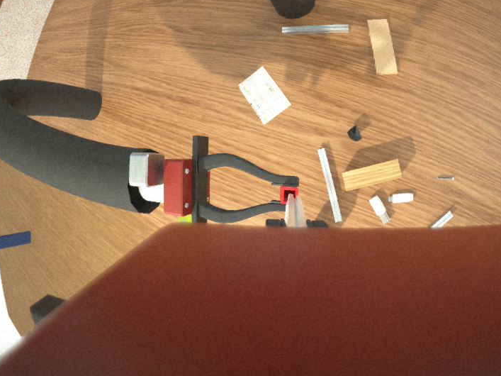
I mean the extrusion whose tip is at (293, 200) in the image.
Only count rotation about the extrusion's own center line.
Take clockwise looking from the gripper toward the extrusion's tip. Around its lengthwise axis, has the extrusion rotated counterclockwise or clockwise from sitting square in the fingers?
clockwise
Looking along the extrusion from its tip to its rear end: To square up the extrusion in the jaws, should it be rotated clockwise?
yes
